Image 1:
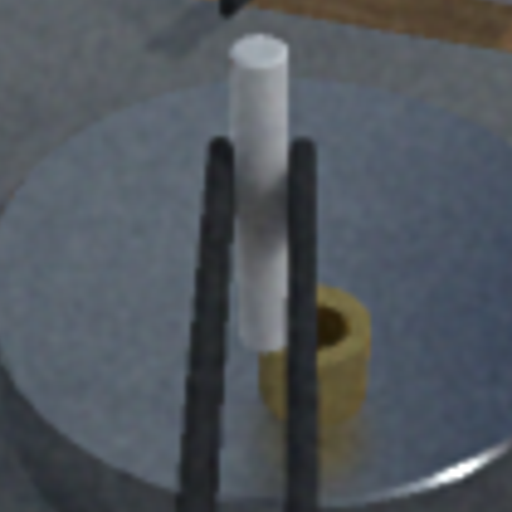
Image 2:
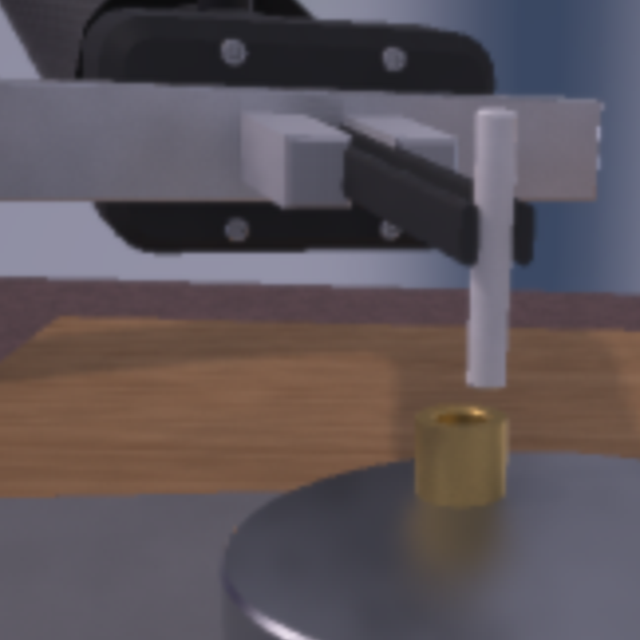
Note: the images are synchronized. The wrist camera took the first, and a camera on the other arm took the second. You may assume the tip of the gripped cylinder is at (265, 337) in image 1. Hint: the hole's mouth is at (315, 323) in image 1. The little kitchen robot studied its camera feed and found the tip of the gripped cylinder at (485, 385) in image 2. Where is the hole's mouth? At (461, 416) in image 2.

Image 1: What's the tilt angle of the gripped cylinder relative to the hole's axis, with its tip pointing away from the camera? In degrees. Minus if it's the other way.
-2
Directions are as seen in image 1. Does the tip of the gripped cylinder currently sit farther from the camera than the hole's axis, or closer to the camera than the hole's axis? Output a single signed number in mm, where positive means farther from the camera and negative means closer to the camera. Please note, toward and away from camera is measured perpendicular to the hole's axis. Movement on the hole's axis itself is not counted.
-6
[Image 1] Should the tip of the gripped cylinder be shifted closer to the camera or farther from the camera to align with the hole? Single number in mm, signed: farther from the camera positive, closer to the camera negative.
+6
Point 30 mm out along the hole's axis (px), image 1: (322, 147)
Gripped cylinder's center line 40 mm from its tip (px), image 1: (259, 78)
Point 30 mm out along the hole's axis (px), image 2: (462, 228)
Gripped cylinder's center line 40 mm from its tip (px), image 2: (496, 136)
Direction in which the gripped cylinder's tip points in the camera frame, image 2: [-0.08, 0.93, 0.35]
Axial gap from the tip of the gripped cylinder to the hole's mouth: 3 mm
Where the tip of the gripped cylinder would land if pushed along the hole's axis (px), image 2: (485, 404)
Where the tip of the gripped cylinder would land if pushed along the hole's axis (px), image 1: (264, 354)
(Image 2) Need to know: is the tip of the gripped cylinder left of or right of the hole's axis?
Right
